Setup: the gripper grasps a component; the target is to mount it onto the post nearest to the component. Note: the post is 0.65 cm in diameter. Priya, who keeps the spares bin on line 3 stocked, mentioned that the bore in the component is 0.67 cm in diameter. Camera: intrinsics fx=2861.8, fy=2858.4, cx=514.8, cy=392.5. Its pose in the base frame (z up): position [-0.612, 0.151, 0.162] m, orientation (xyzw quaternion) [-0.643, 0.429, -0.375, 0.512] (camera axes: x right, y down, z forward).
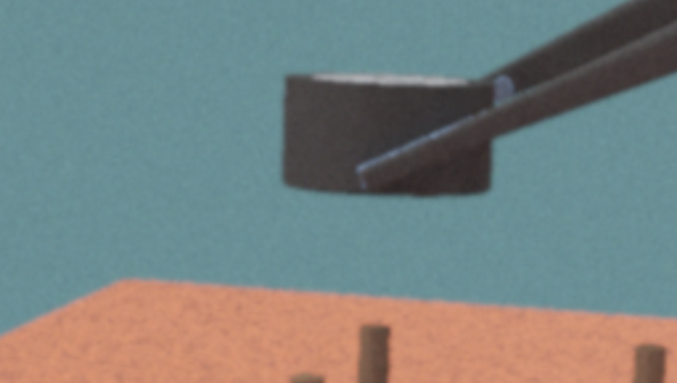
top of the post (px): (374, 325)
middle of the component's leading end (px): (386, 188)
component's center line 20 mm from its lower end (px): (389, 87)
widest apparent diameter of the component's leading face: 209 px
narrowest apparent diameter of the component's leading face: 18 px
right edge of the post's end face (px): (391, 326)
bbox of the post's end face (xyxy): [358, 323, 391, 328]
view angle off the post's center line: 80 degrees
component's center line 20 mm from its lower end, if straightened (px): (390, 87)
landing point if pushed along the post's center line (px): (381, 326)

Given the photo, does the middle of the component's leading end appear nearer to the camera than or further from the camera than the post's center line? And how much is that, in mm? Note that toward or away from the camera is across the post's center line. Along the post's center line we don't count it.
Unclear from this view: probably between 9.0 mm nearer and 4.0 mm further. A closer look or another angle would help.

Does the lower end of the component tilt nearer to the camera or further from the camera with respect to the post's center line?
nearer

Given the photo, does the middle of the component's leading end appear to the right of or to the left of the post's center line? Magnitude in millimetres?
right, 1.4 mm

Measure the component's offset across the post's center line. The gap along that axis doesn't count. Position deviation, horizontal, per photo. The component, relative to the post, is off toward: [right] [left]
Right

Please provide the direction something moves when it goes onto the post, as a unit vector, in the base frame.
[0.00, 0.00, -1.00]

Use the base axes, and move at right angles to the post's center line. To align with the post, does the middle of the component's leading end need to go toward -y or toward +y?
+y

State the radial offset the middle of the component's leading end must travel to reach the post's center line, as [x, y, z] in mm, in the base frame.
[-0.7, 1.2, 0.0]

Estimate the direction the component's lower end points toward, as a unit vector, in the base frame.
[-0.04, -0.02, -1.00]
